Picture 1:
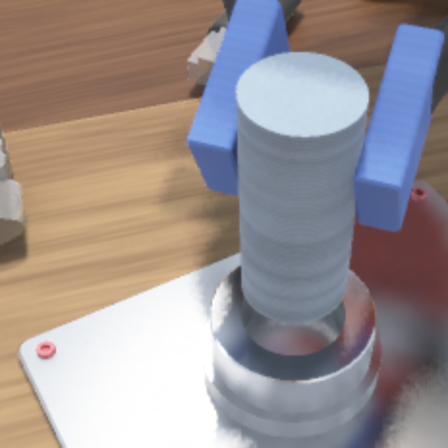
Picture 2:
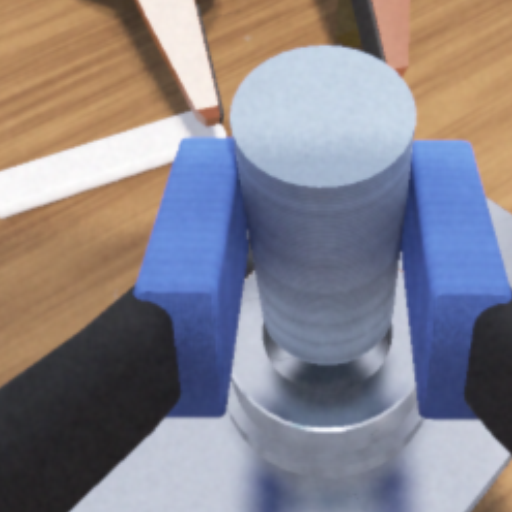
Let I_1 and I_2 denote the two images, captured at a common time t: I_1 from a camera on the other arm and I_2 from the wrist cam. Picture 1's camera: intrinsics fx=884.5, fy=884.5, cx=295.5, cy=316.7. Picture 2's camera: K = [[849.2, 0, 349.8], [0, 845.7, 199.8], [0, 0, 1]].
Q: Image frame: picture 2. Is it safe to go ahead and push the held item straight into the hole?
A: Yes. It's lined up and straight, so push it straight in.
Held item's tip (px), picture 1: [294, 281]
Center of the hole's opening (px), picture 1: [293, 312]
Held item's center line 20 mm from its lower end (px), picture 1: [297, 205]
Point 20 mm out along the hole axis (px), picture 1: [296, 243]
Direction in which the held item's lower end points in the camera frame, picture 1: [-0.03, 0.61, 0.79]
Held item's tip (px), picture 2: [327, 303]
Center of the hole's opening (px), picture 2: [327, 329]
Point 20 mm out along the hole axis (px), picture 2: [325, 265]
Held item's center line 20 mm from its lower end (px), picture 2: [326, 230]
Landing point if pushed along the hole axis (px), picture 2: [328, 330]
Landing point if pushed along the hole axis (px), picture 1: [292, 311]
